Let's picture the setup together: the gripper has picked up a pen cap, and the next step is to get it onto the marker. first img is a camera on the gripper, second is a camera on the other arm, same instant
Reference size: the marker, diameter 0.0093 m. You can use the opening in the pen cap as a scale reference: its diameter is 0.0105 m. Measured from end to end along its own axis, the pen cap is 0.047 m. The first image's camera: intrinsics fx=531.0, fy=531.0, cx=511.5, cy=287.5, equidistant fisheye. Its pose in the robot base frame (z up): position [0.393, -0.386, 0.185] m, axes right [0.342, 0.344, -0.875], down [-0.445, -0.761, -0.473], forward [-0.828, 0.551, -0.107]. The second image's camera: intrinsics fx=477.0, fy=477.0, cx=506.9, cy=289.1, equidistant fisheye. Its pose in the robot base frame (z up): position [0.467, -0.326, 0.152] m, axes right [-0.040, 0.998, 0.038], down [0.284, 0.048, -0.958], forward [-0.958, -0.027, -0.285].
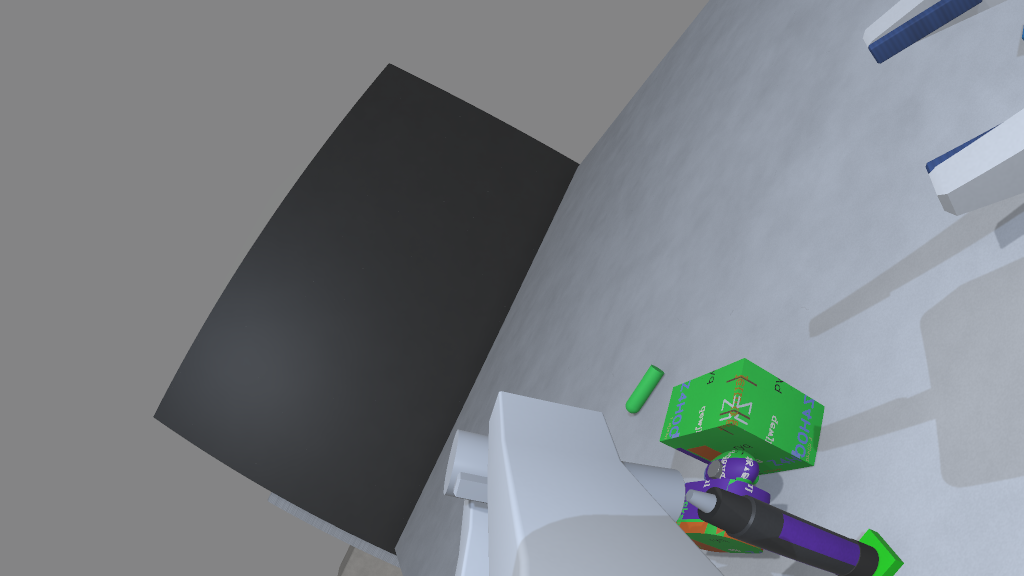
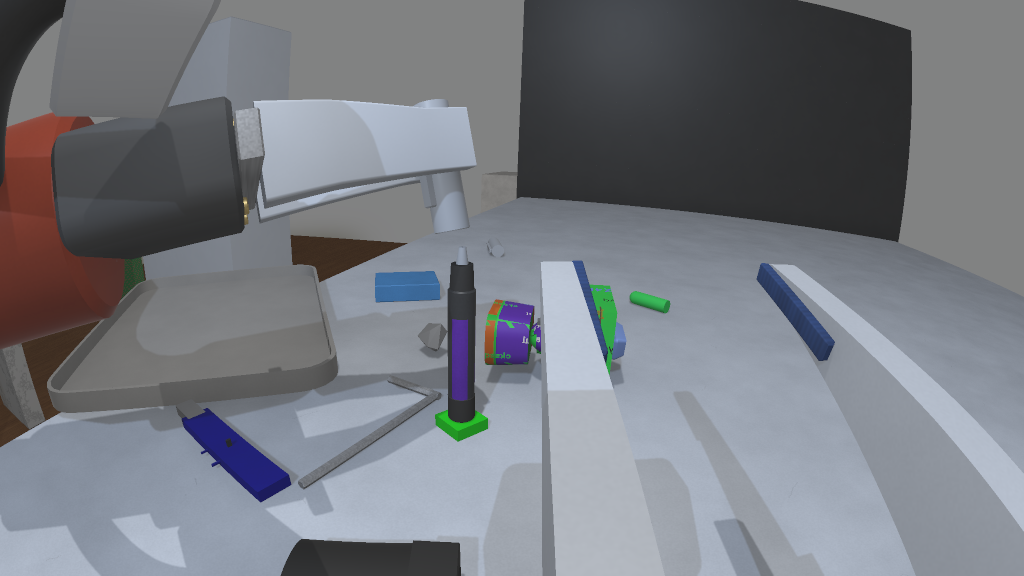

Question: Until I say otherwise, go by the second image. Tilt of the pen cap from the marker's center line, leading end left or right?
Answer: Right
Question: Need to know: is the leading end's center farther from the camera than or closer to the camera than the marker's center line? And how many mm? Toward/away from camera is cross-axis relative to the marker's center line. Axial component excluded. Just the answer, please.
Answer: 2 mm closer
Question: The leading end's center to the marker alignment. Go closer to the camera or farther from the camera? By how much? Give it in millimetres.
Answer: 2 mm farther
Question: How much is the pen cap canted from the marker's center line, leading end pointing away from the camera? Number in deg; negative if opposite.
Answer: -9
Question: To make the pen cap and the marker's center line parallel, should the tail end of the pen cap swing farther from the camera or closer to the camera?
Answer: Closer
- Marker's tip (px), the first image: [689, 495]
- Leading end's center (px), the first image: [670, 499]
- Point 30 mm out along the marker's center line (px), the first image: [577, 444]
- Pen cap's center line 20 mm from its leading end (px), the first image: [583, 487]
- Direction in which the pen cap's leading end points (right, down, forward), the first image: [0.96, 0.24, 0.12]
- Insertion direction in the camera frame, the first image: [0.87, 0.47, 0.11]
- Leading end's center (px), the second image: [452, 230]
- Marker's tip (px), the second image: [462, 246]
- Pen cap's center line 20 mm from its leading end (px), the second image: [442, 176]
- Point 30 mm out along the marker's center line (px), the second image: [464, 164]
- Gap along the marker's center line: 6 mm
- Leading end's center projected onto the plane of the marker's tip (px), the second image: [452, 247]
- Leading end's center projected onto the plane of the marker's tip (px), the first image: [692, 508]
